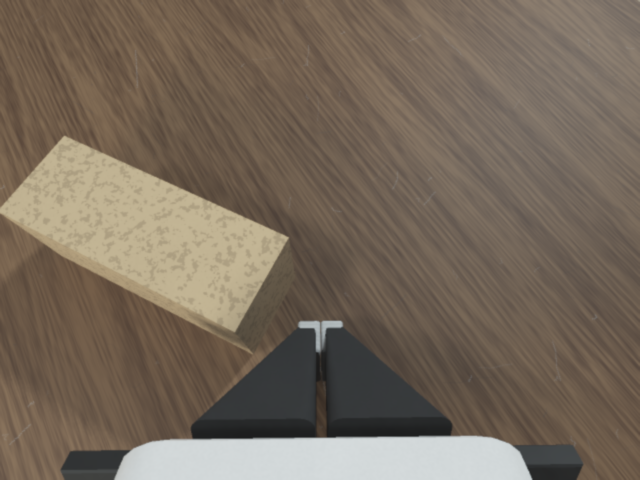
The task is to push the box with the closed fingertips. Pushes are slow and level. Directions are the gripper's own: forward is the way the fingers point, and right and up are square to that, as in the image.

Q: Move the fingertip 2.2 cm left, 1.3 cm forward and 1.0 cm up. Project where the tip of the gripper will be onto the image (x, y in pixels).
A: (262, 293)

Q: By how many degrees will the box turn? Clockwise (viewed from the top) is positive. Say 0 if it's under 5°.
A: 0

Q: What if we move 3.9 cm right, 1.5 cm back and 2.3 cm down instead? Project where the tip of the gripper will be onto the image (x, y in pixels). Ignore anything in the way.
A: (430, 411)

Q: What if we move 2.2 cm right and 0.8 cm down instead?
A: (380, 351)
